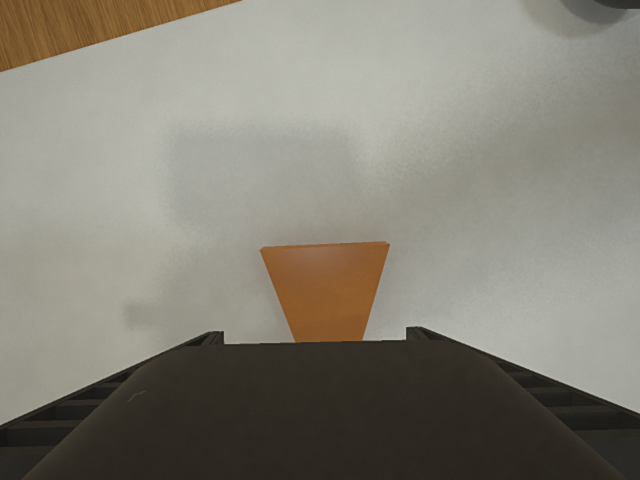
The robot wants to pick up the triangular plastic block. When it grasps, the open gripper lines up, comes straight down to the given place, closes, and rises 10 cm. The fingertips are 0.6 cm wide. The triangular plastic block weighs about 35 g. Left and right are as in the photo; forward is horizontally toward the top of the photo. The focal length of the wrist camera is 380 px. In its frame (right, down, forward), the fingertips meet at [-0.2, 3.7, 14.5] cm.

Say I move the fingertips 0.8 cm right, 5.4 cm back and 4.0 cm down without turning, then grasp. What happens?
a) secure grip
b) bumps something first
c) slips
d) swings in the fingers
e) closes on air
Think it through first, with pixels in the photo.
Open fingertips: [261, 415] and [400, 411]
Their height above the table: 0.8 cm
Way in: clear.
The fingers overlap it by 0.5 cm from their tips.
Width at the pads: 0.8 cm
Once gripped, the pads press on it about 20° from head-on.
Weight: about 35 g
Center of mass: [327, 309], 5.2 cm horizontally from the middle of where it's gripped
The pads can hold that.
Answer: a

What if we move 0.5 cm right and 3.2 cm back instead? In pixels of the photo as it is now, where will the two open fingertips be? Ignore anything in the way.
[238, 417] and [415, 412]
